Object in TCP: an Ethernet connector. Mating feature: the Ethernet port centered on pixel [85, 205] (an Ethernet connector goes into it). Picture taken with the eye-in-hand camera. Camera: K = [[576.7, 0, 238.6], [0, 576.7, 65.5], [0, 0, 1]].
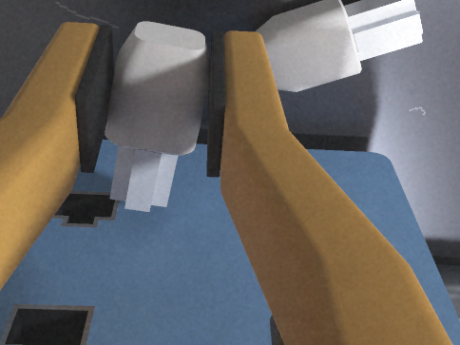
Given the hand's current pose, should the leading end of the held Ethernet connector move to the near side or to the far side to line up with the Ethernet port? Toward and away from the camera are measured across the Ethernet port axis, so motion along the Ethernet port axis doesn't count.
far side
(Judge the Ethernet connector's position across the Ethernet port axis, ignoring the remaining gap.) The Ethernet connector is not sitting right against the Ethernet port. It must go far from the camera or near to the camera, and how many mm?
Far from the camera, by 3.0 mm.
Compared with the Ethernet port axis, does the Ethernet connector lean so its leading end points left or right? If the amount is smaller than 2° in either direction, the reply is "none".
left
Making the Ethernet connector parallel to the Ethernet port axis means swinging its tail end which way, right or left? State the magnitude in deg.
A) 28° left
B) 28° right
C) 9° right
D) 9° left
D
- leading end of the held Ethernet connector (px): (139,193)
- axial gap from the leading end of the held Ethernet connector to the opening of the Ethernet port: 4.6 mm
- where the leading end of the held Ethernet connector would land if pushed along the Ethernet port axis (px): (139,210)
